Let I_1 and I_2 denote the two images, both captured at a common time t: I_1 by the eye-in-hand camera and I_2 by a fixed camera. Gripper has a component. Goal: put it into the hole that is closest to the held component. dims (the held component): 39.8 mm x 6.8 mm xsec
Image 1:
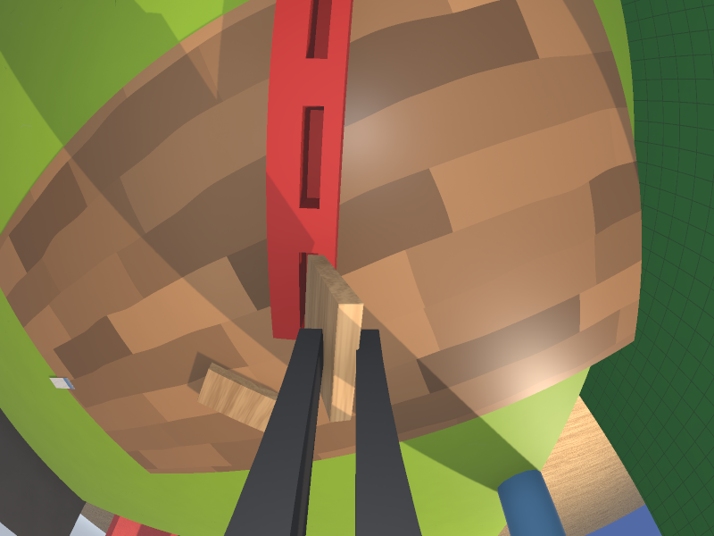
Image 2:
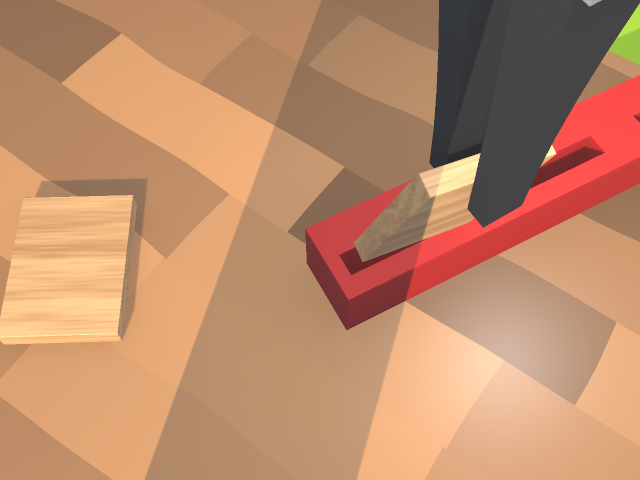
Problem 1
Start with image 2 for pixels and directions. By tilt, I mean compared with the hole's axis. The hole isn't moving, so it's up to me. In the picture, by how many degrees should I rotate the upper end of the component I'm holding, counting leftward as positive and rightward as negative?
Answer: 17°

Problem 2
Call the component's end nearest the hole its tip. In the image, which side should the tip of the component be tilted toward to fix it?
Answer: Right

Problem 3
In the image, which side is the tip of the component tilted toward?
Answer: Left

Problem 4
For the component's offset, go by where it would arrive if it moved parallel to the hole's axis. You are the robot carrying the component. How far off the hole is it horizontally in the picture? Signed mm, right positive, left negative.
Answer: +3.4 mm

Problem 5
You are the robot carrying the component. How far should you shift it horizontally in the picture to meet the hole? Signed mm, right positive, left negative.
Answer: -3.4 mm

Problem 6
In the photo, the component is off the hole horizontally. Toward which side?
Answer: The right side

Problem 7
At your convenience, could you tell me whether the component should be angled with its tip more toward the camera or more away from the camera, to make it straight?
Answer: Toward

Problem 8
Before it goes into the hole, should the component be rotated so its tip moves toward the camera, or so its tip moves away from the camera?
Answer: It should be rotated so its tip moves toward the camera.

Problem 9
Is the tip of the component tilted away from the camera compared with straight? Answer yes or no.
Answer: yes

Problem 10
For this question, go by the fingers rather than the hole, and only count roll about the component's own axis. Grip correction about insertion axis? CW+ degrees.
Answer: -5°

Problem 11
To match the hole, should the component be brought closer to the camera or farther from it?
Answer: Farther

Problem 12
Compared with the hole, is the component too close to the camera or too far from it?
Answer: Too close

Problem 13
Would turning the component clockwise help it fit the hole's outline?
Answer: No.
